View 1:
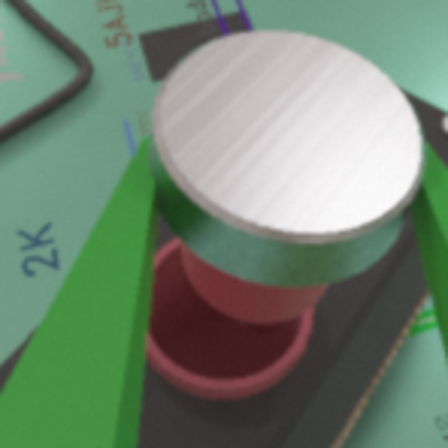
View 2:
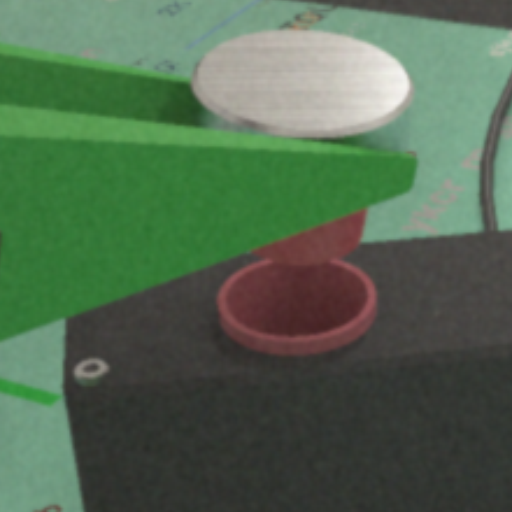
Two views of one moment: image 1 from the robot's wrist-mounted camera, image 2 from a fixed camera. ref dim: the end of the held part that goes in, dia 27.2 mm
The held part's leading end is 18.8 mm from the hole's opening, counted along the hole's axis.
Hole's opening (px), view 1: [224, 301]
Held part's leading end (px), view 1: [257, 253]
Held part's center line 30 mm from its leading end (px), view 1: [289, 128]
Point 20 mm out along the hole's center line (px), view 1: [228, 233]
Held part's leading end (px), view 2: [299, 227]
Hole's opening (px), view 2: [297, 296]
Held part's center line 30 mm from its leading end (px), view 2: [304, 84]
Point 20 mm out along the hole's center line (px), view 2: [292, 208]
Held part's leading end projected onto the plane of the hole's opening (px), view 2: [303, 311]
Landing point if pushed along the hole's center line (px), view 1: [251, 316]
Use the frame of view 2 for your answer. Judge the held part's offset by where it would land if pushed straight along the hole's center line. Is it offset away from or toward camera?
Toward
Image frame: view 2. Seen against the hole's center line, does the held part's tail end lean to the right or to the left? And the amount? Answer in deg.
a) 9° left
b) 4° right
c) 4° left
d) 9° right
b
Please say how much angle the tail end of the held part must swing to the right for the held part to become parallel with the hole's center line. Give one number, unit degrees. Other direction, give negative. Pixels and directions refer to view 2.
-4
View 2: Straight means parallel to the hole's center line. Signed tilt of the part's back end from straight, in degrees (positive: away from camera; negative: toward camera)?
-4°
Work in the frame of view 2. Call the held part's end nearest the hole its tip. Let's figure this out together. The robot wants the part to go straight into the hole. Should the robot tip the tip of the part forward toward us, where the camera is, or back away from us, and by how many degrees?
Forward toward us, 4 degrees.
